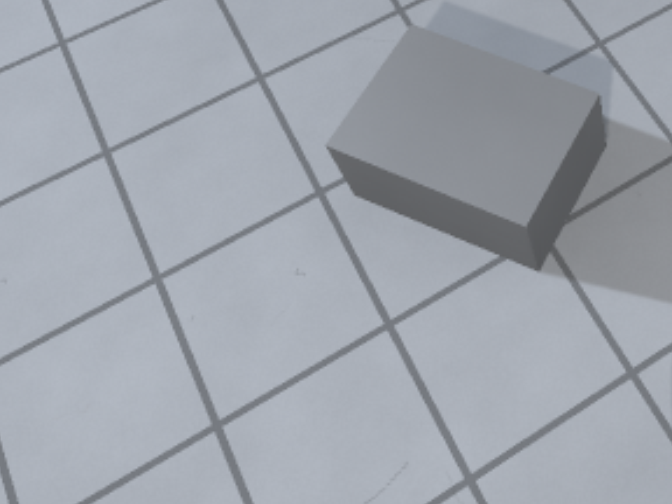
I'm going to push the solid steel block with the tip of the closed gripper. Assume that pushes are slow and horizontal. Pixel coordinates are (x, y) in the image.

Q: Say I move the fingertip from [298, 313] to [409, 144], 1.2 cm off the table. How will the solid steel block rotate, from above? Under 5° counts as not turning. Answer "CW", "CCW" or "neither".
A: CW
